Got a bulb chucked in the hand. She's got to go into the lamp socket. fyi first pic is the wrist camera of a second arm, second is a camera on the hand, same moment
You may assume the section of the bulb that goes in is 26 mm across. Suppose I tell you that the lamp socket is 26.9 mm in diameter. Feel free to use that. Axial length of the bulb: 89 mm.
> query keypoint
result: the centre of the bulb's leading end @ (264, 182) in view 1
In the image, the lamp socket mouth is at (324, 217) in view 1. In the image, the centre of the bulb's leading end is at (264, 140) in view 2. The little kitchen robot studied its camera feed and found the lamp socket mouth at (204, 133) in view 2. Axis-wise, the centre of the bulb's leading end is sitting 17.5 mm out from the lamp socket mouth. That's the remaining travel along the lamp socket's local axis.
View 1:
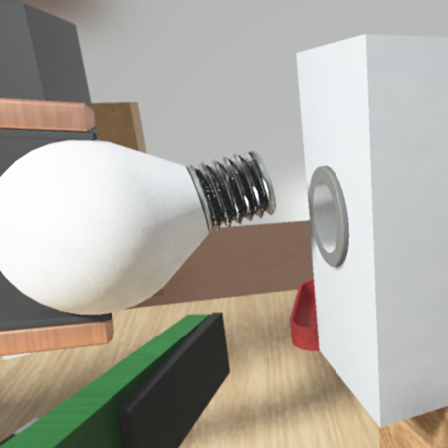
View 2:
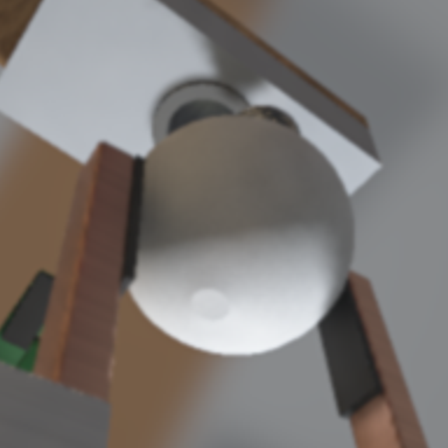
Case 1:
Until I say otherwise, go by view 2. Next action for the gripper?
Swing the bulb's tail end 9° right and 4° away from the camera, pivoting on its leading end. Shift the bulb 20.6 mm left and 7.2 mm away from the camera. Then guide it straight in.
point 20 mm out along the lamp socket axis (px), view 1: (272, 224)
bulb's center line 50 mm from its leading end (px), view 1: (126, 219)
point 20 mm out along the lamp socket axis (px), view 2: (200, 160)
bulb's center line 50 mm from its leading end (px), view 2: (239, 214)
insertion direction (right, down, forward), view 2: [0.09, -0.57, 0.81]
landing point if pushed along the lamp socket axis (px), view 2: (263, 116)
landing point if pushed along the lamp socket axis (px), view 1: (307, 178)

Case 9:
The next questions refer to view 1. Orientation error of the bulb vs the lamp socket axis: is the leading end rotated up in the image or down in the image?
up
